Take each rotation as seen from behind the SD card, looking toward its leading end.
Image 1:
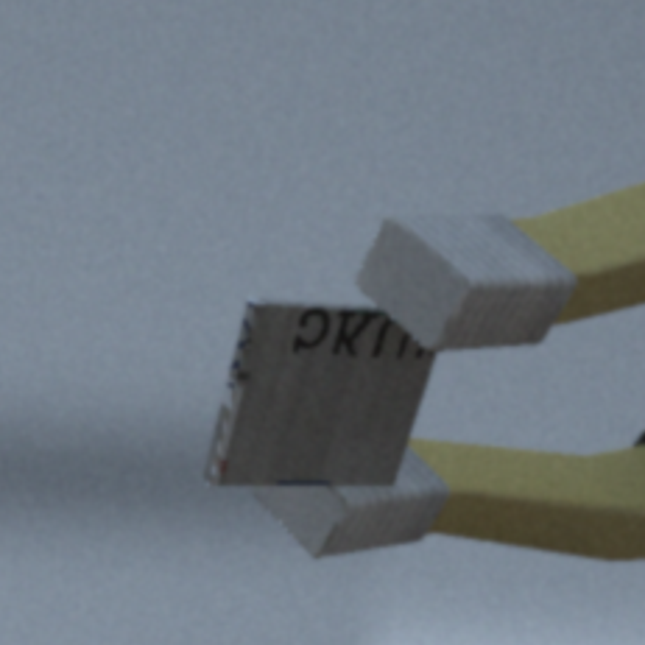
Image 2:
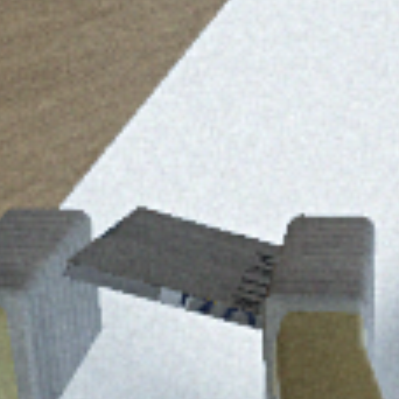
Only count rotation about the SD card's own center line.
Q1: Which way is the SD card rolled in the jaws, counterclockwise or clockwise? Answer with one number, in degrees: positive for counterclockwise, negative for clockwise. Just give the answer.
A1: -15.2
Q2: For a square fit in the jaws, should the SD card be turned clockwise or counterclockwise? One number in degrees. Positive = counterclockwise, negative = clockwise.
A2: 15.2
